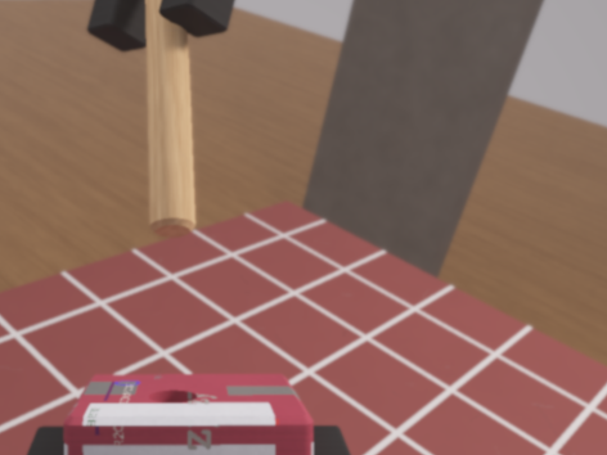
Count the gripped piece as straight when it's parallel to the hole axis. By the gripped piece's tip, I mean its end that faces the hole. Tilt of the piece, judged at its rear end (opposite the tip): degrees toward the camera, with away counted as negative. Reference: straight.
-22°

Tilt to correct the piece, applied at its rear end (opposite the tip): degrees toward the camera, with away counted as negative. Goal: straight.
22°

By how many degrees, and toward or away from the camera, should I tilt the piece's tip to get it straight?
22 degrees, away from the camera.
